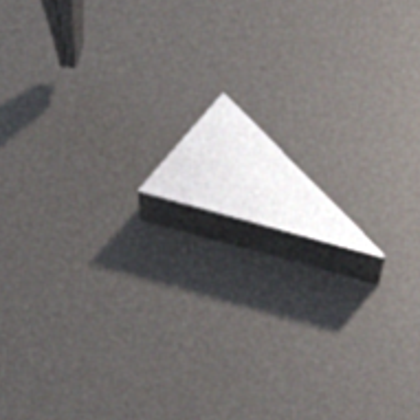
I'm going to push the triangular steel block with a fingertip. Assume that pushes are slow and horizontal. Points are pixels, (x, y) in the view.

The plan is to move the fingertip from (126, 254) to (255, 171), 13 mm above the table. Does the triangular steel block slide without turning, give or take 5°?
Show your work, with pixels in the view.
In the view, it goes mostly right.
The center of mass is at (246, 193).
The push's line passes above the center of mass.
Pushing right, above the center of mass, turns it clockwise.
Answer: No.
